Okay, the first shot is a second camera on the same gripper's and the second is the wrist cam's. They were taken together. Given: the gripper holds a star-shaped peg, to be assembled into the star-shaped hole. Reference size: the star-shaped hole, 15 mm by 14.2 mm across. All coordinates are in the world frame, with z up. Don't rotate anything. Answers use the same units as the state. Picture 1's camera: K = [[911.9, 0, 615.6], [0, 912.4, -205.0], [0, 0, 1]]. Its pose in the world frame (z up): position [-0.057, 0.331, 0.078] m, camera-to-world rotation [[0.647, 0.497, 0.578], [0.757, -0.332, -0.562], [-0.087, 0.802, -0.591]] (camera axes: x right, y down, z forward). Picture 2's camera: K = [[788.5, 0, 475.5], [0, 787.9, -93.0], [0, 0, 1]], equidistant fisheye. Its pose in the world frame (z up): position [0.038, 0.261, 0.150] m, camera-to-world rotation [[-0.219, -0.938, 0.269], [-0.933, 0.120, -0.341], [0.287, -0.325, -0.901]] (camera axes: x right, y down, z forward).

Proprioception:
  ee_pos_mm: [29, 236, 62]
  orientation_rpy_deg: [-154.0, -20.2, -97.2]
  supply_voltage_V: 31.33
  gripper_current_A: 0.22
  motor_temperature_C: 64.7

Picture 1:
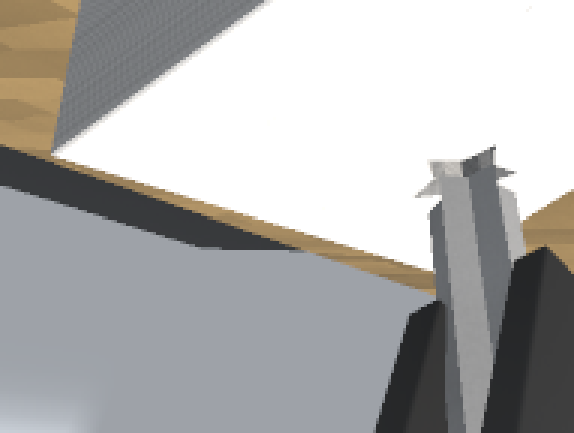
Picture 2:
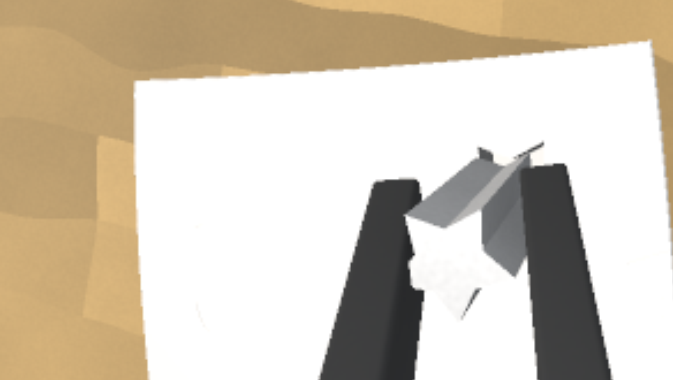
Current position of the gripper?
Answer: [29, 236, 62]
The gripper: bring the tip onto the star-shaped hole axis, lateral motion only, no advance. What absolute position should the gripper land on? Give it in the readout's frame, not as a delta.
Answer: [29, 235, 62]
